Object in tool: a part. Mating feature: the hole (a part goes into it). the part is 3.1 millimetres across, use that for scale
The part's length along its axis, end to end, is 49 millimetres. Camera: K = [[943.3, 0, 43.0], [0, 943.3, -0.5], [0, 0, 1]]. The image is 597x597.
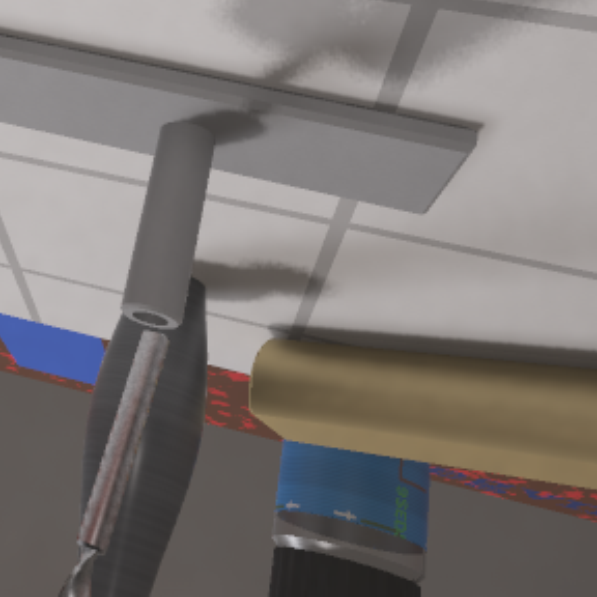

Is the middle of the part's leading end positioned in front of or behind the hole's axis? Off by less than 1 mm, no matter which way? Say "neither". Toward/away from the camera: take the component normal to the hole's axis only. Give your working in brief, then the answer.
Leading end at (156, 335), hole at (150, 318)
Gap along the axis ≈ 2.7 mm
Pushed straight in, it lands at (161, 311)
Its miss has a component of 9.8 px toward the viewer
Scale that way ≈ 2.48 px/mm
Offset = 9.8 / 2.48 = 4.0 mm
Final answer: in front
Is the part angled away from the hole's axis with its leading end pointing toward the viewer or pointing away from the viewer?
away
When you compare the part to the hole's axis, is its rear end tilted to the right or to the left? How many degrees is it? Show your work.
Leading end at (156, 335)
20 mm back along its center line: (97, 525)
If it were straight, that would be at (117, 534)
The difference has a component of 21.0 px to the left
At about 10.26 px/mm, that's 21.0 / 10.26 = 2.0 mm
Its rear end leans asin(2.0 / 20) = 6° that way, so its leading end points to the right
Final answer: left, 6 deg
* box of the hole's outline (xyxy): [132, 311, 168, 325]
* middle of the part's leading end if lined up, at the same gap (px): (145, 341)
